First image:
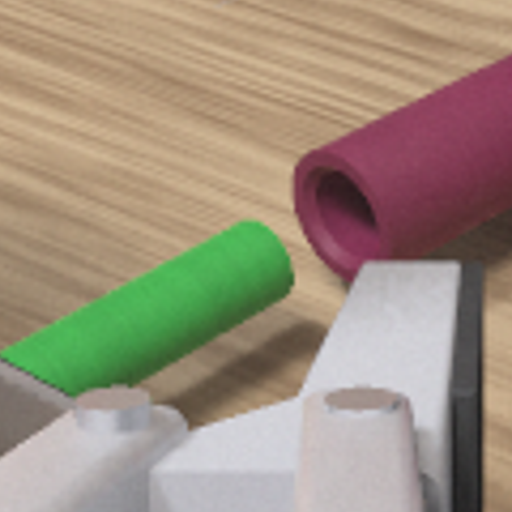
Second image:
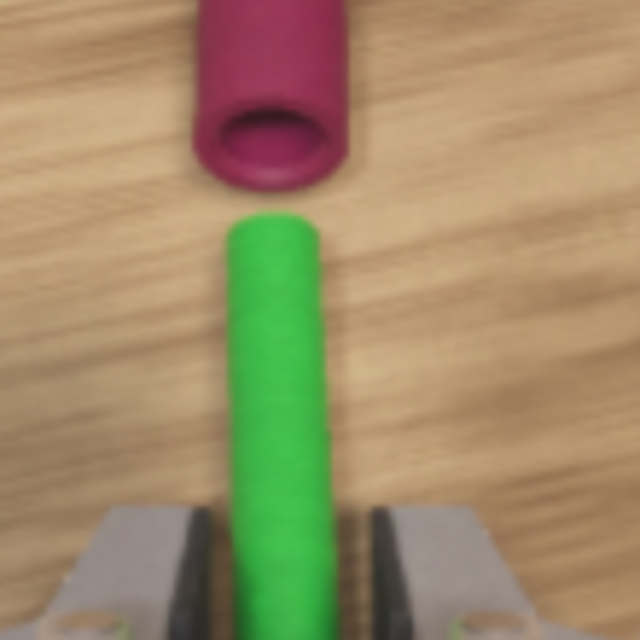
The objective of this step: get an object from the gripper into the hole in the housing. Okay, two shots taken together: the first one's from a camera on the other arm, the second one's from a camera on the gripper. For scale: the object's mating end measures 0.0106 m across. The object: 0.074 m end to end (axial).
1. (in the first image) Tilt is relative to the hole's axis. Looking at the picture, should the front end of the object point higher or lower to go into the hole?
lower
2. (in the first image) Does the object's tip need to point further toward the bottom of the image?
Yes
